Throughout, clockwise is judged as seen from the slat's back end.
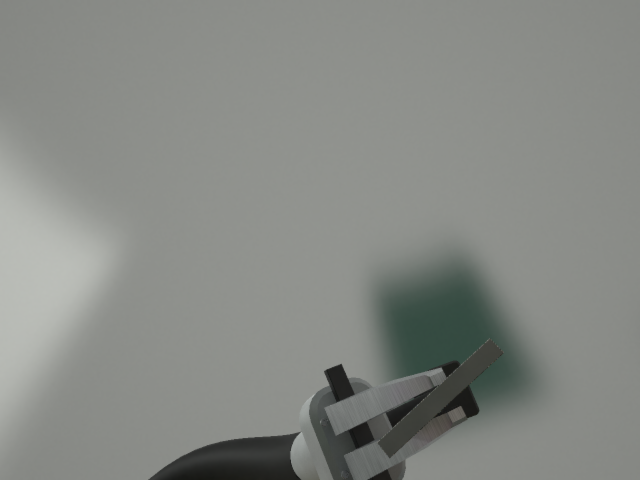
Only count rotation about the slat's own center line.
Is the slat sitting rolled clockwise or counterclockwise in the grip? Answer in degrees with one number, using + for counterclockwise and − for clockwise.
-16.3

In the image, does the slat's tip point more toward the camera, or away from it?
toward

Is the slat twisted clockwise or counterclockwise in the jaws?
clockwise
